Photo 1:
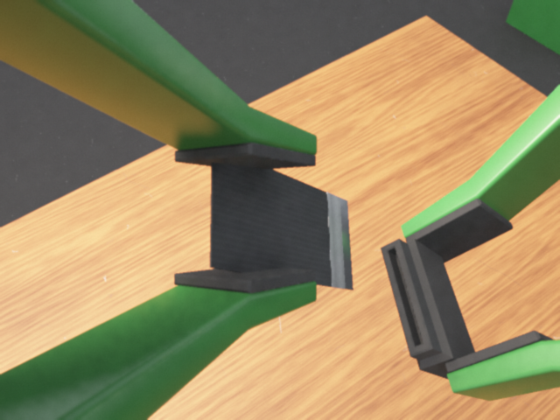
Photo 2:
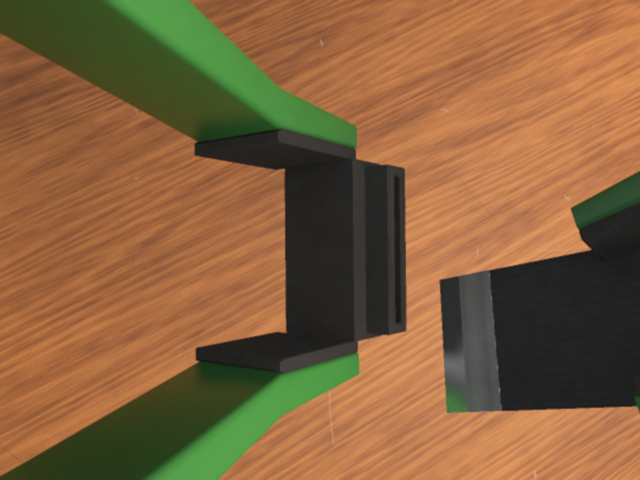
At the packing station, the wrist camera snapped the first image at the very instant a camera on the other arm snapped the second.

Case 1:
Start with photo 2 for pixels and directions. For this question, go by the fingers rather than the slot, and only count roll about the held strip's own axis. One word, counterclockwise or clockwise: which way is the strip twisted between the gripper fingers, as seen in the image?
counterclockwise
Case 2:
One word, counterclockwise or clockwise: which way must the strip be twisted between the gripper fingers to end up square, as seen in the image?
clockwise
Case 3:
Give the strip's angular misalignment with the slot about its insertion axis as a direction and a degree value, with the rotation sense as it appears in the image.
clockwise 17 deg
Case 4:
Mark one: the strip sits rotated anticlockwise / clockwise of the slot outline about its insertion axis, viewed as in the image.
clockwise
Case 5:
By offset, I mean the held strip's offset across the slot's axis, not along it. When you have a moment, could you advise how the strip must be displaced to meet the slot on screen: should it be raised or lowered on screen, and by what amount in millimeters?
Raised, 16.3 mm
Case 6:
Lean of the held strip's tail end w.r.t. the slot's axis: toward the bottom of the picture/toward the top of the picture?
up
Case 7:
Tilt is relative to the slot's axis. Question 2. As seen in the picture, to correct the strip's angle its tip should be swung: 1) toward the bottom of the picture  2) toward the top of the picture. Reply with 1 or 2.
2
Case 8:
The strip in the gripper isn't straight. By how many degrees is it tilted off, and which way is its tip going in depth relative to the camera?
2°, tip away from the camera
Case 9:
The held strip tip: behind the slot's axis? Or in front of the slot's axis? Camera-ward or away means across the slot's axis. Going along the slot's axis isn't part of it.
behind
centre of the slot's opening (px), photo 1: (403, 293)
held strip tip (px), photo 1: (349, 244)
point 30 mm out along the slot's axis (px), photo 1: (328, 254)
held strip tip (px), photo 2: (444, 343)
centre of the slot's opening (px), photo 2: (398, 249)
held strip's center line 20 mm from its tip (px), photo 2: (554, 330)
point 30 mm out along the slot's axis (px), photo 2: (582, 247)
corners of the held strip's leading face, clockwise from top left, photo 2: (439, 280), (441, 281), (448, 411), (446, 411)
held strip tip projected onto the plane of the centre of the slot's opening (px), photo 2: (425, 341)
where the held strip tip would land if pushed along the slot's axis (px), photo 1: (357, 249)
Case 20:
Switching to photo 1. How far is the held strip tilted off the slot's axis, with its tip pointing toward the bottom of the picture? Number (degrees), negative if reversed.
-7
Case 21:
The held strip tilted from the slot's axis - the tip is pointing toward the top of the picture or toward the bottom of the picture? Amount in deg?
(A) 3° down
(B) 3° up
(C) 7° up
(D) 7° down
C
